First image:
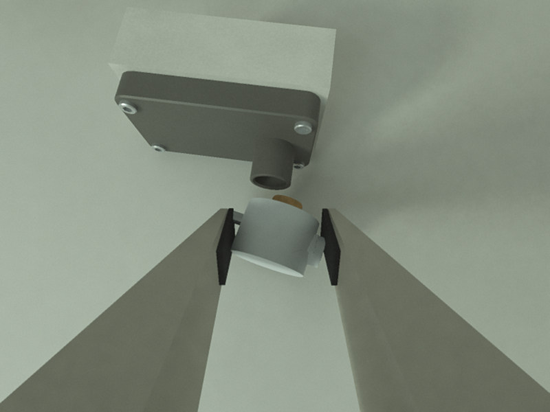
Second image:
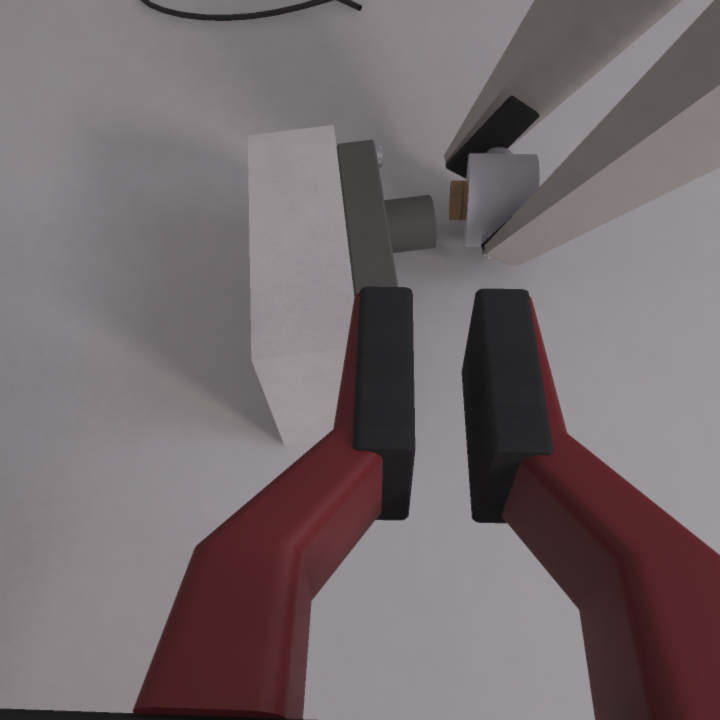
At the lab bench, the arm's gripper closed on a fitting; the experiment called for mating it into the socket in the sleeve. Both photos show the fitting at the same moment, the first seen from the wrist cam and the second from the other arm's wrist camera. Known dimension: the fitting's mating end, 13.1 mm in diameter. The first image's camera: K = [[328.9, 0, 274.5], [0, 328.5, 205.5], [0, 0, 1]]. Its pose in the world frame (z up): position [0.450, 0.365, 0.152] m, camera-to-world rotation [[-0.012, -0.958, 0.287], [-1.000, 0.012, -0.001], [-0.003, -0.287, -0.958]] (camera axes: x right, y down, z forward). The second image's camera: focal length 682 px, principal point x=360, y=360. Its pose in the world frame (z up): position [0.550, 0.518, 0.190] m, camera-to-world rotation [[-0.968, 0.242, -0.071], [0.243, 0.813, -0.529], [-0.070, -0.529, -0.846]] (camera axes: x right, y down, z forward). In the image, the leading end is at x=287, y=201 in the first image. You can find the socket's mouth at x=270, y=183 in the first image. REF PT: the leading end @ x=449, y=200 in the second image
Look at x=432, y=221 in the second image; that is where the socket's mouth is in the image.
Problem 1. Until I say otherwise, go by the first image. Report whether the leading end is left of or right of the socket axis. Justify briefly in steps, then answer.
Leading end at x=287, y=201, socket at x=270, y=183
Gap along the axis ≈ 7.1 mm
Pushed straight in, it lands at x=290, y=185
Its miss has a component of 20.1 px right
Scale that way ≈ 2.36 px/mm
Offset = 20.1 / 2.36 = 8.5 mm
Final answer: Right
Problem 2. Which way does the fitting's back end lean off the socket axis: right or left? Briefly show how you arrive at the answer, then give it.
Leading end at x=287, y=201
20 mm back along its center line: x=272, y=246
If it were straight, that would be at x=281, y=248
The difference has a component of 9.6 px left
At about 2.5 px/mm, that's 9.6 / 2.5 = 3.8 mm
Its back end leans asin(3.8 / 20) = 11° that way, so its leading end points right
Final answer: Left
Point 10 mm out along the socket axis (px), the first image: x=266, y=205
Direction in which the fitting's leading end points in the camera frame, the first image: [0.32, -0.91, 0.27]
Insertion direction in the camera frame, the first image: [0.13, -0.95, 0.28]
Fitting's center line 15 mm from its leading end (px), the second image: x=494, y=201
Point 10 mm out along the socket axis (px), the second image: x=462, y=217
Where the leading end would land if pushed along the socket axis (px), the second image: x=428, y=202
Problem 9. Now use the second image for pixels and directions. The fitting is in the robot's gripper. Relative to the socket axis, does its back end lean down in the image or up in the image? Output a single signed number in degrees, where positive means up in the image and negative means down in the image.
-8
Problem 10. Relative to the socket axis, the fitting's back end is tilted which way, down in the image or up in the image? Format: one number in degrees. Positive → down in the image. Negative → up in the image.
8
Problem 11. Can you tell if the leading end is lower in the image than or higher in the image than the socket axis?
Higher
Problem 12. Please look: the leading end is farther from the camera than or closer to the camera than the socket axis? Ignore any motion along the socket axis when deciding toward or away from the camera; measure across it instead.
Farther
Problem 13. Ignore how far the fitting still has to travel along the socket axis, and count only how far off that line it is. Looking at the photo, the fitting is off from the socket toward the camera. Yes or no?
No
